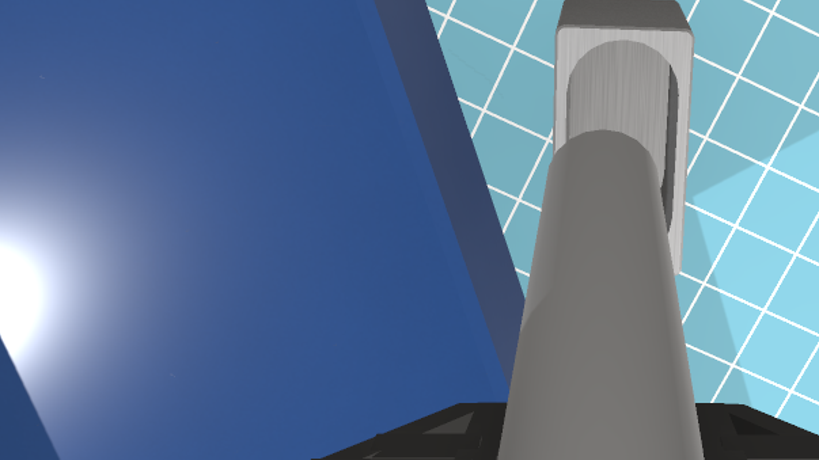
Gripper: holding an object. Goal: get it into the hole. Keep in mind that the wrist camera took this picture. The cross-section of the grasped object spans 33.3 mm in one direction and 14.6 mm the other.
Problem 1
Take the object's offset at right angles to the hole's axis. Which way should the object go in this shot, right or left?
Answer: It should go right.
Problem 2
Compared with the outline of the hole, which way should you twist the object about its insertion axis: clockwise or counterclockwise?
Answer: Twist it clockwise.
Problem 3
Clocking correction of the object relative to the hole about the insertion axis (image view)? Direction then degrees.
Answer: CW 2 deg
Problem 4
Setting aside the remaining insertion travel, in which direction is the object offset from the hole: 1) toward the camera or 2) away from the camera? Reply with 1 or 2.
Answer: 2
